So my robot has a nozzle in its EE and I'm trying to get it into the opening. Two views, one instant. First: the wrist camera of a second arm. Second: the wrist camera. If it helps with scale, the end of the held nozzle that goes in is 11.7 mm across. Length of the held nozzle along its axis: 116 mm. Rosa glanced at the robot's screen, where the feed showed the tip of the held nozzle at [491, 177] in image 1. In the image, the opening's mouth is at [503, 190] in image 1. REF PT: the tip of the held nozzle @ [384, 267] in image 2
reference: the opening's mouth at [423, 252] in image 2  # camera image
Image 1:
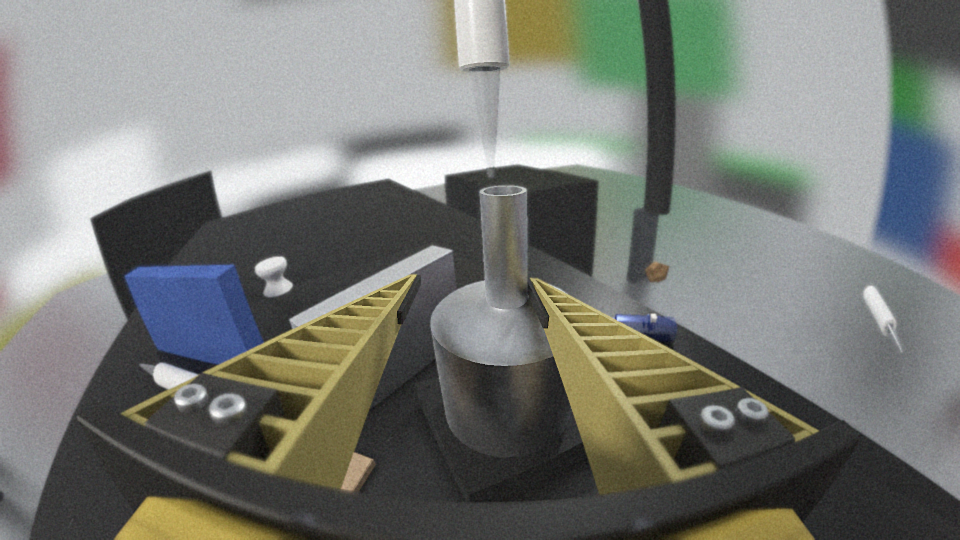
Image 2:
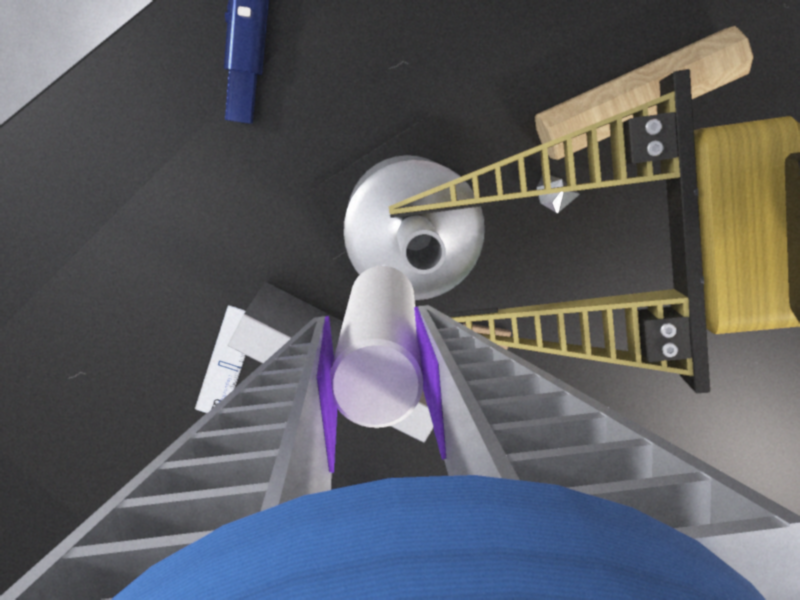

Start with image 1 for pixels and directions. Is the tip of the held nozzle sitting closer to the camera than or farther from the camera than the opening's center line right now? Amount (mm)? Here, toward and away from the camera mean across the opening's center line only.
farther, 15 mm
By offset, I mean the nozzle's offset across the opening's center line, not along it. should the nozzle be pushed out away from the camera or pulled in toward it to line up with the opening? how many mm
pulled in toward the camera, 15 mm
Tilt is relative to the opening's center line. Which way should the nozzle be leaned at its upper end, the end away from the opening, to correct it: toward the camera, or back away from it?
Toward the camera
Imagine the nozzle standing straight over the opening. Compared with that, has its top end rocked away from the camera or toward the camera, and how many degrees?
Away from the camera, 2 degrees.
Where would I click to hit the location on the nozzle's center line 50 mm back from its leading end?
[483, 49]
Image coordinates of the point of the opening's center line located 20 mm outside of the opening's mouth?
[500, 132]
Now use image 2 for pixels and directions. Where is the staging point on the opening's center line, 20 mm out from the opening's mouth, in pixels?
[428, 262]
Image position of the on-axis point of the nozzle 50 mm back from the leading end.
[382, 301]
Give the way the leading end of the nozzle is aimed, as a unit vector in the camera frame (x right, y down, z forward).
[-0.01, -0.25, 0.97]
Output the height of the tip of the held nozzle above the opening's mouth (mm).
2 mm
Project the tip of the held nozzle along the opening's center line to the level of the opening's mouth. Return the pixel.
[384, 266]
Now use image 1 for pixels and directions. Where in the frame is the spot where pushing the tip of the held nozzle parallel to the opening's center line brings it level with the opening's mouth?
[491, 182]
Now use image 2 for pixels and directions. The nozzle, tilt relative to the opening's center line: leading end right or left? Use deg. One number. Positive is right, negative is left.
2
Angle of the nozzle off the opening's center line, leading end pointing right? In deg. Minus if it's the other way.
2
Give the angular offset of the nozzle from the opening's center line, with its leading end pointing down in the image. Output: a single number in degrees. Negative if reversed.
0
